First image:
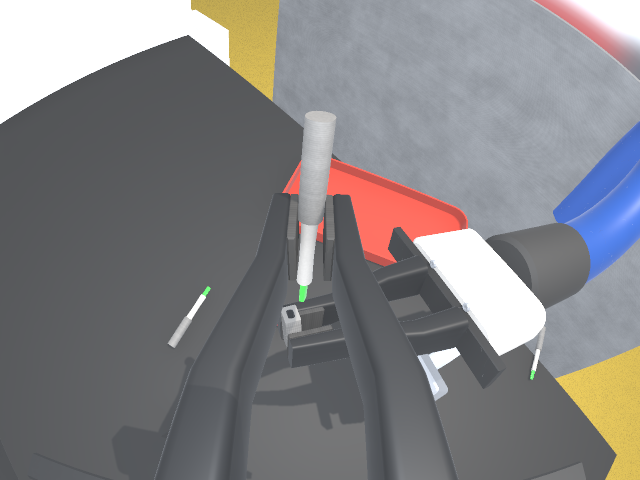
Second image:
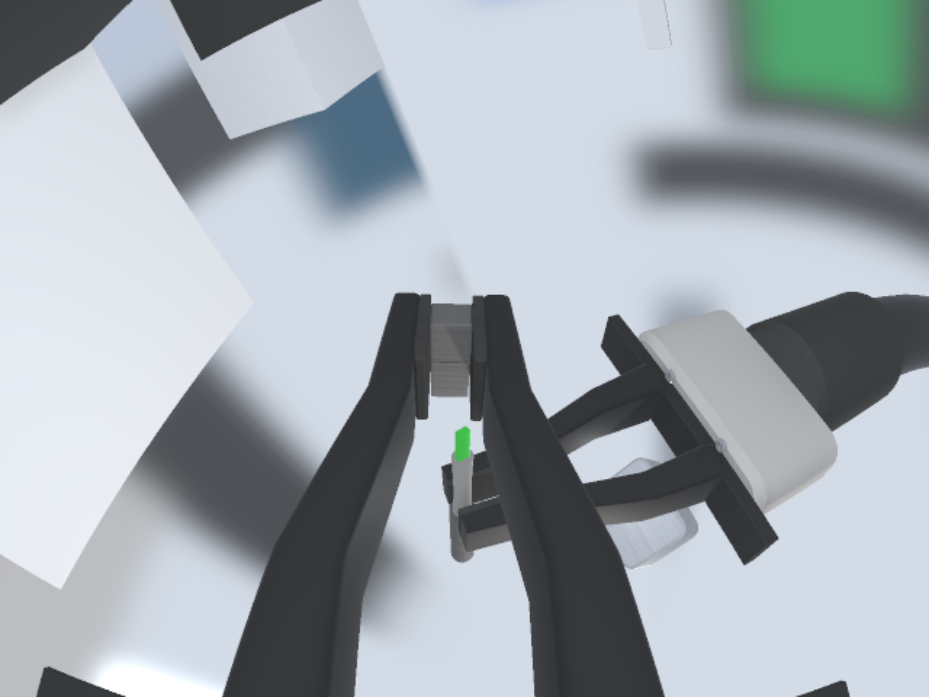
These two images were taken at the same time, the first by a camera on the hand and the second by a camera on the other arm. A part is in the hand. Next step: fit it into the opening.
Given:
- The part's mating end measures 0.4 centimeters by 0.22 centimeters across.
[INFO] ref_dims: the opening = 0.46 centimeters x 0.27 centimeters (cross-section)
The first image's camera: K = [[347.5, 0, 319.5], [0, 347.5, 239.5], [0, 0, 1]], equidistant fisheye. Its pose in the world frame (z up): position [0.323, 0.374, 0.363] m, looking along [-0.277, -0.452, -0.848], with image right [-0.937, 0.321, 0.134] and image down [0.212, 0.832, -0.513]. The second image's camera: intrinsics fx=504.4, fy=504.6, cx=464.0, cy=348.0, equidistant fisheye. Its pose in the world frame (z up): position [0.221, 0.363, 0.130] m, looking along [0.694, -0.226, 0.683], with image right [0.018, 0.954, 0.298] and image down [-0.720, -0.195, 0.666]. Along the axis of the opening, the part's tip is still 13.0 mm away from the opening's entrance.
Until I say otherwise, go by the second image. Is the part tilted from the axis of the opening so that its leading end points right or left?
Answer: Left

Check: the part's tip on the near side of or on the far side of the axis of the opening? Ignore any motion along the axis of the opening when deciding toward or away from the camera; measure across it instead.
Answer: Near side

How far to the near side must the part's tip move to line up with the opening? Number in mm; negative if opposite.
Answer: -4.5

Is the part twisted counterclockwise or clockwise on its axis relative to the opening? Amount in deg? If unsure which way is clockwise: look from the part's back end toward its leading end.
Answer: 36.9 degrees clockwise

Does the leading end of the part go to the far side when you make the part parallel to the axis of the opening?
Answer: No

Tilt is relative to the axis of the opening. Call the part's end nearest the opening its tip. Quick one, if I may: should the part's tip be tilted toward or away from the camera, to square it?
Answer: Toward
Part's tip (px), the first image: (302, 298)
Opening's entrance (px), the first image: (290, 313)
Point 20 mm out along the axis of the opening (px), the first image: (288, 282)
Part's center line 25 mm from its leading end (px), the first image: (306, 253)
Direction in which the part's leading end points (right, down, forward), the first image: [-0.10, 0.75, 0.65]
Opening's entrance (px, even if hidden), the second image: (449, 385)
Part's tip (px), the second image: (462, 431)
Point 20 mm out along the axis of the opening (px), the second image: (448, 431)
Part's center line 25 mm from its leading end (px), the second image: (462, 483)
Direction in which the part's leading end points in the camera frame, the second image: [0.00, -0.74, -0.67]
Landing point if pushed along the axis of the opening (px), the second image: (464, 400)
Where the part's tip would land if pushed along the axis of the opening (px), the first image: (303, 317)

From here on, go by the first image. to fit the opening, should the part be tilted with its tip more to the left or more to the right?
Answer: right

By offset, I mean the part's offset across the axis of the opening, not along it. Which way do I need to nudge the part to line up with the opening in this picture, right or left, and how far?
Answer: Left, 5.3 mm

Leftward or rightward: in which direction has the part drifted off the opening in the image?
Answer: Rightward
